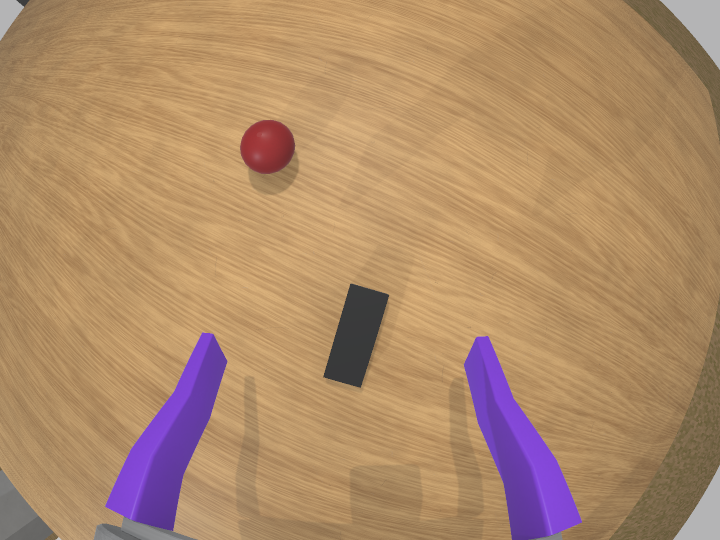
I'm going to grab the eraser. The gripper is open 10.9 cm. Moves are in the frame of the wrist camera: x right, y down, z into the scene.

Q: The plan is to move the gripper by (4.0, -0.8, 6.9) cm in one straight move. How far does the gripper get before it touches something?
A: About 4.9 cm

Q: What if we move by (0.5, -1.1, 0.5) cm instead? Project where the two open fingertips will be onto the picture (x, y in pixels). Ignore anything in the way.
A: (233, 323) and (477, 325)

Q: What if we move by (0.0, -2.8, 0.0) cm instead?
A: (217, 286) and (472, 288)

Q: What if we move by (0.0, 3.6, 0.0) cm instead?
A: (229, 419) and (462, 424)

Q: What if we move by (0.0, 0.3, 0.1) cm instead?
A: (222, 354) and (468, 358)

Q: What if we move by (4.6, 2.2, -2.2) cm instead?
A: (317, 427) and (573, 402)

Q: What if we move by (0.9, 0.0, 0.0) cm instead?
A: (238, 350) and (487, 350)

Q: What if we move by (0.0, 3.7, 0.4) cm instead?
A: (232, 417) and (459, 421)
